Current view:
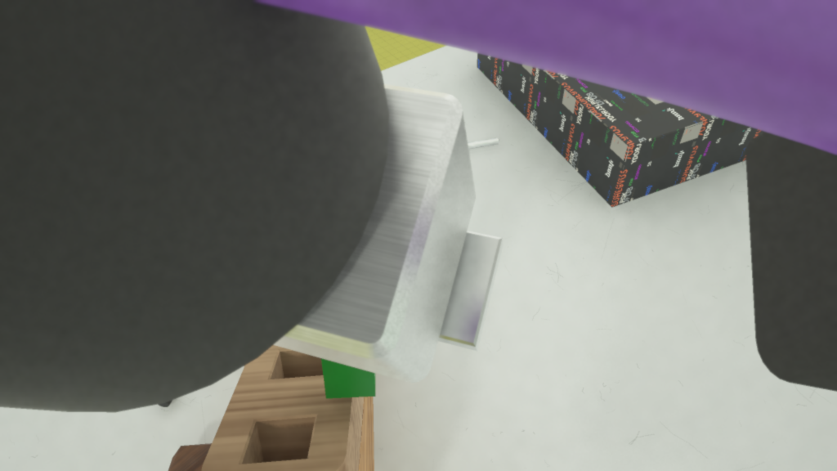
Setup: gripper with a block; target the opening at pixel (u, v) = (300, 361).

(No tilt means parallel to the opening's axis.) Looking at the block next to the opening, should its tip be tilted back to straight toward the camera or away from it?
Its tip should be tilted back toward the camera.
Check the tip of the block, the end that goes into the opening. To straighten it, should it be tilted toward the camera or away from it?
Toward the camera
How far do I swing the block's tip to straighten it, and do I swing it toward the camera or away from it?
13°, toward the camera
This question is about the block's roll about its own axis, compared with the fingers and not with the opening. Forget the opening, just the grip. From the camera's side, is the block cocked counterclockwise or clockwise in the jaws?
counterclockwise
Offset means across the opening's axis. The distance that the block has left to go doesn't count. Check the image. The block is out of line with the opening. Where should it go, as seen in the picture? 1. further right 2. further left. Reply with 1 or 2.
2
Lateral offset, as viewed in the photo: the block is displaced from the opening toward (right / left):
Right
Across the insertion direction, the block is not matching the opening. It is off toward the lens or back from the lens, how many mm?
Toward the lens, 27.0 mm.
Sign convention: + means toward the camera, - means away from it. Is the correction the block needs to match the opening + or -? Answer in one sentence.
The correction is -.
